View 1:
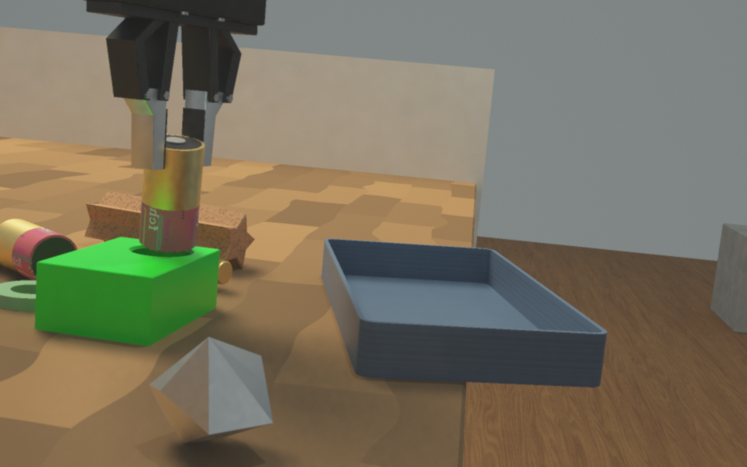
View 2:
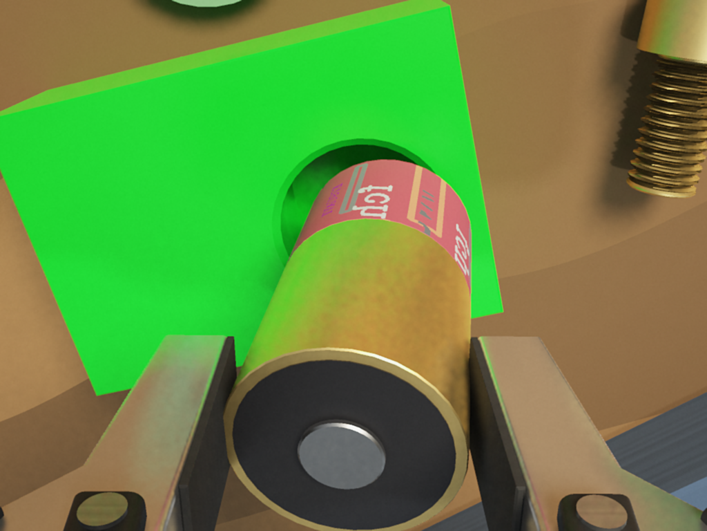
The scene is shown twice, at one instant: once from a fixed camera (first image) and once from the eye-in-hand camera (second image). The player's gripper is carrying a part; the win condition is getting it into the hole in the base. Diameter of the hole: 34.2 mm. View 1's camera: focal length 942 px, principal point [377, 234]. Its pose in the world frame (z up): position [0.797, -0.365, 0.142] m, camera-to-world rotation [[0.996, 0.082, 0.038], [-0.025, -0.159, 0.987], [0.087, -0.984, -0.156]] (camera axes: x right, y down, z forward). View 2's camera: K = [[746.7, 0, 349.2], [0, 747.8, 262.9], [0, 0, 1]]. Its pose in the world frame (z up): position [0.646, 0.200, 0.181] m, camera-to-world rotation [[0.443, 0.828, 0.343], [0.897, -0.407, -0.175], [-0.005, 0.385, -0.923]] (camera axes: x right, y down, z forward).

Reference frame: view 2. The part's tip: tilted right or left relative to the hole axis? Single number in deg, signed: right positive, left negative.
9

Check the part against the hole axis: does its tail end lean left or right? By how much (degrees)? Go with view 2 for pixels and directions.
left, 9°

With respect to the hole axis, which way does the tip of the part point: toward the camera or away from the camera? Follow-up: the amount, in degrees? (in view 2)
toward, 7°

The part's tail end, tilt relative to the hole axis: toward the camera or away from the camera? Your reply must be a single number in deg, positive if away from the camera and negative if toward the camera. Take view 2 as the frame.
7

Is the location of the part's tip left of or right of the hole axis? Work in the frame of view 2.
right

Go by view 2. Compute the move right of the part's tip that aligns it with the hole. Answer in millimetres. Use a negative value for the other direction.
-5.2
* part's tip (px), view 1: [167, 242]
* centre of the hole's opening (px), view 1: [161, 250]
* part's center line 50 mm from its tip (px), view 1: [173, 160]
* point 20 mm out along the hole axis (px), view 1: [163, 216]
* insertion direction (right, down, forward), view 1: [-0.09, 0.98, 0.16]
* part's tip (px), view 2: [388, 235]
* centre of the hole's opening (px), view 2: [362, 227]
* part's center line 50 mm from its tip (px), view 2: [353, 397]
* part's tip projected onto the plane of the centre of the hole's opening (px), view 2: [387, 228]
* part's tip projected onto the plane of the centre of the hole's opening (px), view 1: [167, 249]

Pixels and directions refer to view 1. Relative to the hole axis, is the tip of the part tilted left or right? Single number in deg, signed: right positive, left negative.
-1

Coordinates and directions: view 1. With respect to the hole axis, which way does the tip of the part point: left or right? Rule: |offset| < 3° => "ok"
ok
